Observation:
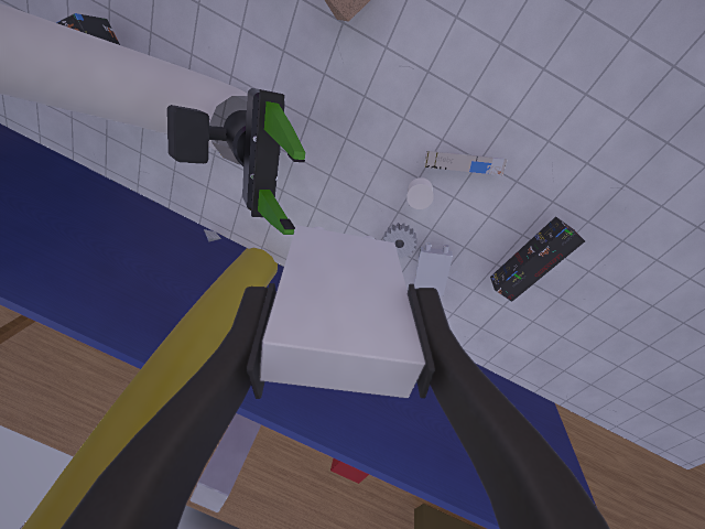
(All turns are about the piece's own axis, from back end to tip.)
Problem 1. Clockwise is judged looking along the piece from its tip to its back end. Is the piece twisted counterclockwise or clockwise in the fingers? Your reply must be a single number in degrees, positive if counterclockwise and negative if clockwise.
11

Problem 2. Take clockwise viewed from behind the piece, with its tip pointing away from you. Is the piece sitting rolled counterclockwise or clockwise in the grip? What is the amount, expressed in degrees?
11° clockwise

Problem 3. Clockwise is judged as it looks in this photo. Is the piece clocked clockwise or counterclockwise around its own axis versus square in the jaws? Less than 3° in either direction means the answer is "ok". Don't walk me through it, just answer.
Clockwise

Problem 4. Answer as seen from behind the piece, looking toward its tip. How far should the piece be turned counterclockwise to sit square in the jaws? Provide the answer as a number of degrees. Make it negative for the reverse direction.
11
